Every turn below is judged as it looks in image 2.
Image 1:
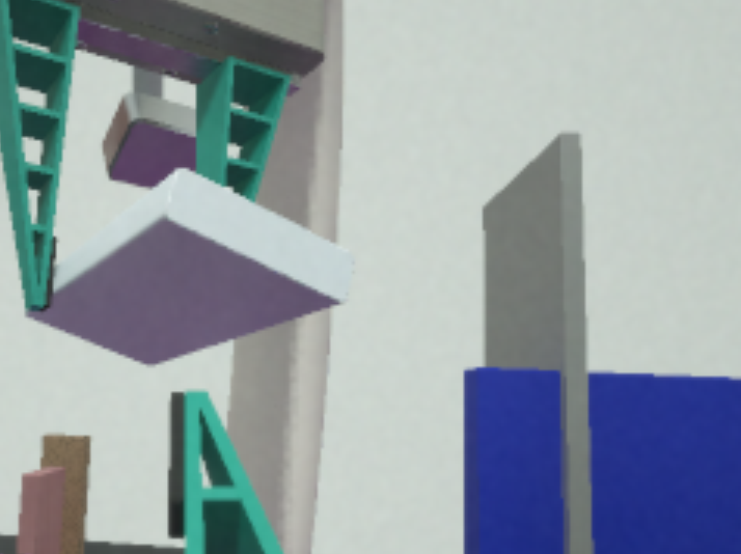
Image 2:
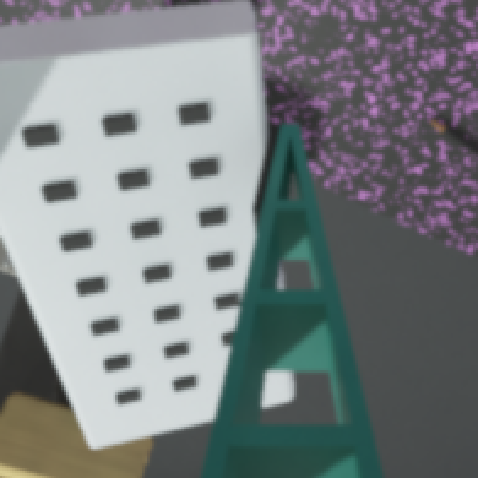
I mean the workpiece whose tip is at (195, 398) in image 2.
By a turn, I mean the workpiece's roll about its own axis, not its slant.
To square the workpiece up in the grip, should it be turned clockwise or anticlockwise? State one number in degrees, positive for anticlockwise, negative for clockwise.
-14
